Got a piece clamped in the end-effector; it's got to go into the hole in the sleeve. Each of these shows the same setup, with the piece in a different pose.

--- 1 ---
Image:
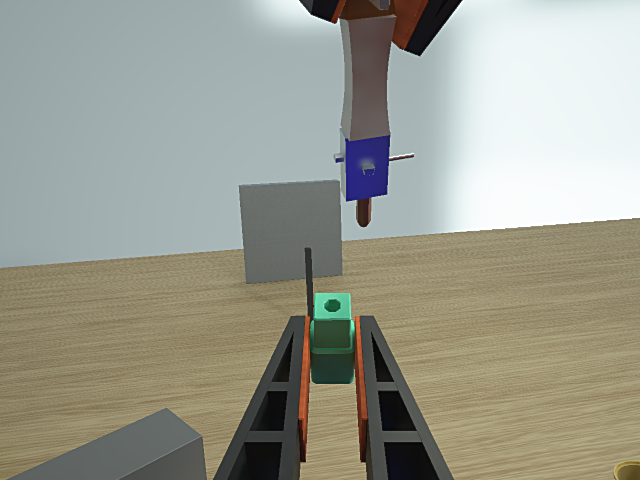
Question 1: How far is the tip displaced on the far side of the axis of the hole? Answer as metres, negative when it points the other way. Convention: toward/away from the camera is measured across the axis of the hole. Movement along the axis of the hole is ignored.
0.0188
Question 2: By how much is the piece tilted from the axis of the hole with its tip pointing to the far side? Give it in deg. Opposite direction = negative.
2.1
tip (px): (363, 224)
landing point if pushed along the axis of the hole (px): (361, 263)

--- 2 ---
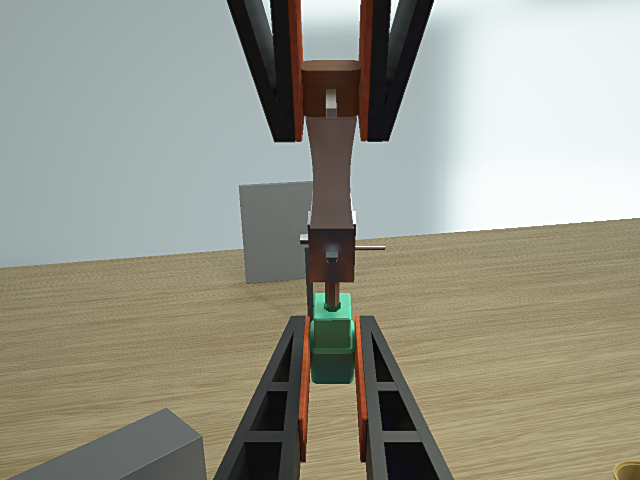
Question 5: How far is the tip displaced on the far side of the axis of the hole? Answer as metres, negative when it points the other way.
0.0000
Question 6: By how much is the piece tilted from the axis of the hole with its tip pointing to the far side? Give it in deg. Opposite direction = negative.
0.0
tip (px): (332, 304)
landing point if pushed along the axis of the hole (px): (332, 305)

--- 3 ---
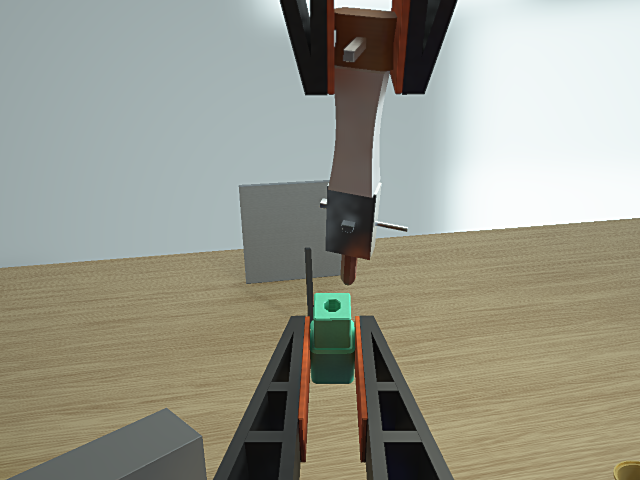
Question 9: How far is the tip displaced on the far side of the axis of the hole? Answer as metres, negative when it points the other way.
-0.0003
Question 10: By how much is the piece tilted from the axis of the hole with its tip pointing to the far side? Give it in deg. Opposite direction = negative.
-1.8
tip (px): (347, 282)
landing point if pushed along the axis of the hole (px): (347, 306)

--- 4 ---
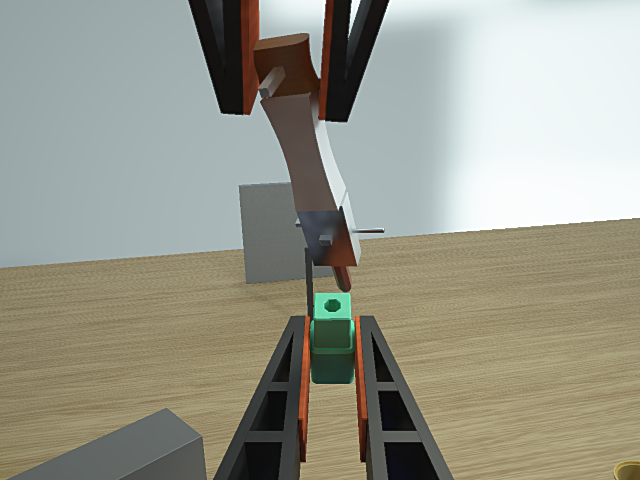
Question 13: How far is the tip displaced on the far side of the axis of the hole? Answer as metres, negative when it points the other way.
0.0000
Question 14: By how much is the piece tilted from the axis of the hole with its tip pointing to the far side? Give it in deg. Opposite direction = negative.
1.0
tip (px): (346, 289)
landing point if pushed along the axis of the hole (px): (345, 305)

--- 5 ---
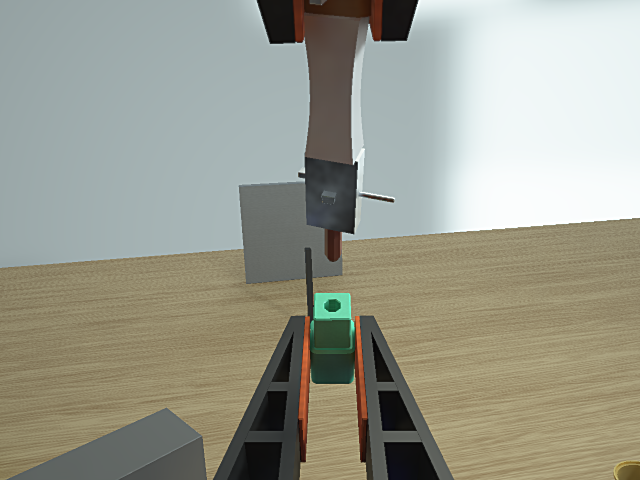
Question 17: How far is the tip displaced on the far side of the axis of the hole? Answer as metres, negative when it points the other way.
-0.0037
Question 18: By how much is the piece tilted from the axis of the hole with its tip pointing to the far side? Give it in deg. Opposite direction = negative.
1.0
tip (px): (332, 258)
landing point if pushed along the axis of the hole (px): (333, 314)

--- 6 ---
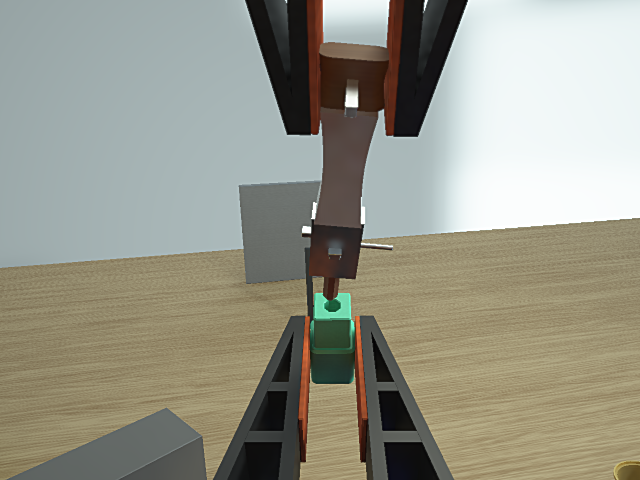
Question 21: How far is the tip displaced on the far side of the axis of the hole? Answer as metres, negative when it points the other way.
-0.0038
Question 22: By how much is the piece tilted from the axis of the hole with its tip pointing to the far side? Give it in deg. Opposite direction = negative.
6.6
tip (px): (329, 297)
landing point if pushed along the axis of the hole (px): (330, 314)

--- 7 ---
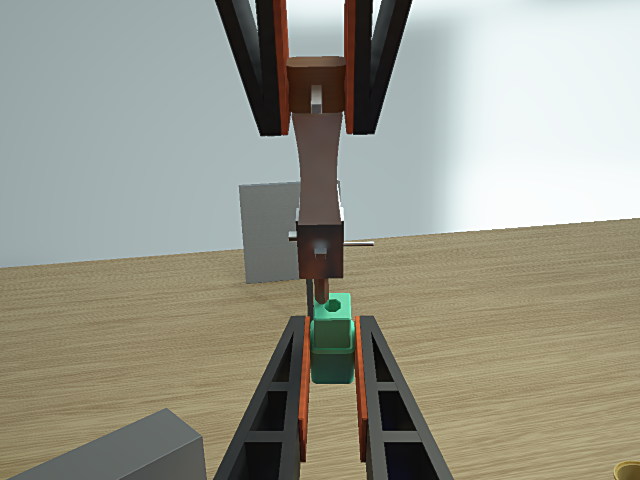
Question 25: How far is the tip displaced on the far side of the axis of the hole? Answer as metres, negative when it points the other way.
0.0010
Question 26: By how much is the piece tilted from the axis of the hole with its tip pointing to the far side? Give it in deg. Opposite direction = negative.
0.0
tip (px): (321, 301)
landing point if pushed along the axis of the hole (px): (321, 302)

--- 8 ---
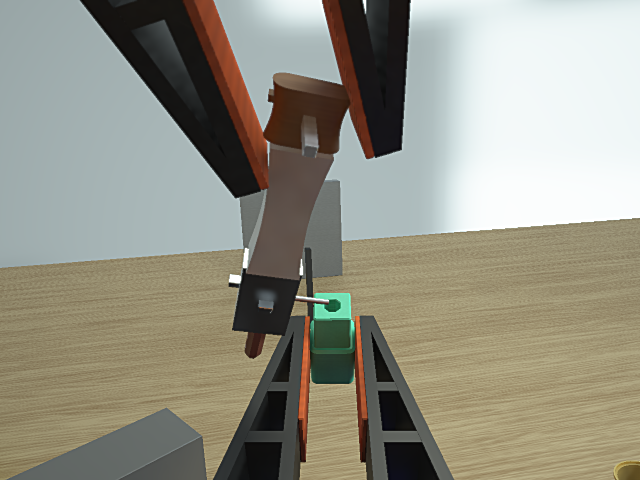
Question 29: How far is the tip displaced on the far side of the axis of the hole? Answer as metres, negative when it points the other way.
-0.0211
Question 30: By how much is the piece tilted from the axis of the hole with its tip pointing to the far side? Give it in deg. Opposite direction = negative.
2.1
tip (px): (251, 354)
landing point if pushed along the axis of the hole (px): (255, 372)
